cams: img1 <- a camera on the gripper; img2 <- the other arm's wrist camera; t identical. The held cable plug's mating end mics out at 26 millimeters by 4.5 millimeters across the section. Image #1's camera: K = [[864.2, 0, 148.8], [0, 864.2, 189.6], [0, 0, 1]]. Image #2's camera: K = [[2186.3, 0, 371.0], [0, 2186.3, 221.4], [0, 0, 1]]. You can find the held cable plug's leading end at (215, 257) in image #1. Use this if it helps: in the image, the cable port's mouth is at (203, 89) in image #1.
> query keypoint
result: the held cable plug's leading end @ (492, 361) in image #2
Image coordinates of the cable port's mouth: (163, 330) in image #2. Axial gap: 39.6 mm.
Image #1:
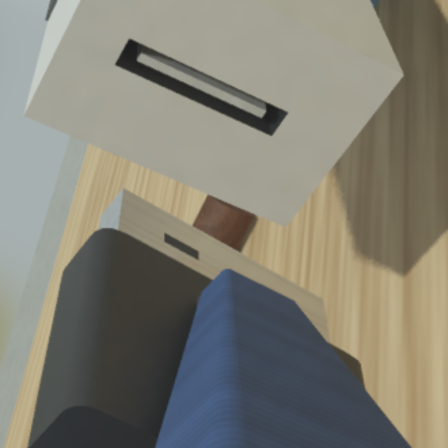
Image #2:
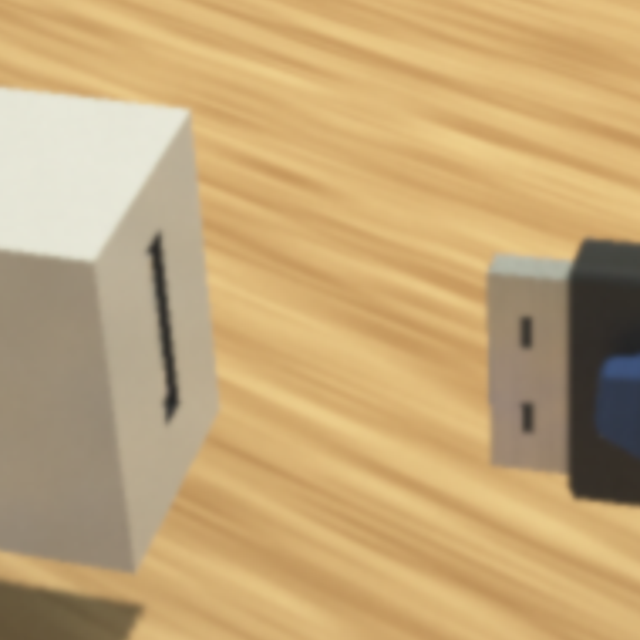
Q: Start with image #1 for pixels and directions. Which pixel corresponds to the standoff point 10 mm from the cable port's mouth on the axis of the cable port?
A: (205, 125)

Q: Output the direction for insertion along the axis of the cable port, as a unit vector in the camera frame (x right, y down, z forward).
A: [0.02, -0.59, 0.81]

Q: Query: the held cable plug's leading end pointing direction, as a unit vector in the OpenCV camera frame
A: [0.05, -0.58, 0.82]

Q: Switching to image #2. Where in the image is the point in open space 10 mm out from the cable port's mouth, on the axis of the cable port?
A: (243, 341)

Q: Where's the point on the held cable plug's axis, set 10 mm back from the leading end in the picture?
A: (578, 370)

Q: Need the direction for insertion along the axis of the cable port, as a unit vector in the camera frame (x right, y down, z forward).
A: [-0.96, -0.12, 0.24]

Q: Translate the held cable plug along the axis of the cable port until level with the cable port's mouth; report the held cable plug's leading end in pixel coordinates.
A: (167, 315)

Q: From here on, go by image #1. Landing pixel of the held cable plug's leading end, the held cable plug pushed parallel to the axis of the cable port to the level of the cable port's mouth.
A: (203, 77)

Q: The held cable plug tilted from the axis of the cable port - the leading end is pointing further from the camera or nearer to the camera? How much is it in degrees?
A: 1° further

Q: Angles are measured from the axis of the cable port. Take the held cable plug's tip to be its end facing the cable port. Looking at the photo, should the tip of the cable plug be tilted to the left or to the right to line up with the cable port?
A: To the left.

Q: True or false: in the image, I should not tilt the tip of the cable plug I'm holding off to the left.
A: False

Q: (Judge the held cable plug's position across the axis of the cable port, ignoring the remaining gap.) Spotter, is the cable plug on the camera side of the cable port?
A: Yes

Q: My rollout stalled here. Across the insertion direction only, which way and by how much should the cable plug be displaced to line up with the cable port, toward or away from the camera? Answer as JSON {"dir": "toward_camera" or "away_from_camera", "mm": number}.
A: {"dir": "away_from_camera", "mm": 1.9}

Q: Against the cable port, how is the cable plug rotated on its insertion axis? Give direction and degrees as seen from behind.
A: Clockwise 6°

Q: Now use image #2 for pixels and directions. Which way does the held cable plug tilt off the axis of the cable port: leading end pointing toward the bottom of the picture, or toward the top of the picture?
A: Down

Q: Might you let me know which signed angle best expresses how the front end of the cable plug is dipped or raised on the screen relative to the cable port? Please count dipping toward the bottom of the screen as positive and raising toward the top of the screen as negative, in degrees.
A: +2°
